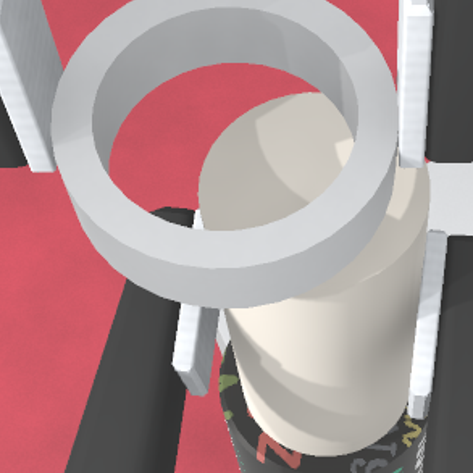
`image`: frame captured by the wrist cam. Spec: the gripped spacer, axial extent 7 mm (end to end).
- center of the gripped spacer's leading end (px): (233, 165)
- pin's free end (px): (314, 188)
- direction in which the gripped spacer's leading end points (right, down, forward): [-0.01, 0.33, 0.94]
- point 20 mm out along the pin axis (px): (303, 24)
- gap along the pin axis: 2.9 mm
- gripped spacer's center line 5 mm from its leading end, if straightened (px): (226, 128)
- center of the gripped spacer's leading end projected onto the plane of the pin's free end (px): (236, 184)
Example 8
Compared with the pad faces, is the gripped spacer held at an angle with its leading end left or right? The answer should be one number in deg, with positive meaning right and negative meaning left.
-1
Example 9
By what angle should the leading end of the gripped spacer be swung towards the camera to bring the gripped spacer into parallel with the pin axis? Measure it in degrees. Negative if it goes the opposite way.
1
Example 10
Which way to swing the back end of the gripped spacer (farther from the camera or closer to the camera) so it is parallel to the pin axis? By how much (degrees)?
farther, 1 degree
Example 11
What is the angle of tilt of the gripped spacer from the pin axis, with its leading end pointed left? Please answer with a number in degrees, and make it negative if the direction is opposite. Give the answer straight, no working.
1
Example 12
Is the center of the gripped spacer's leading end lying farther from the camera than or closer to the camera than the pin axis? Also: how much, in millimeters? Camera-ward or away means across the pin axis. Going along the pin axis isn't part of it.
farther, 1.2 mm
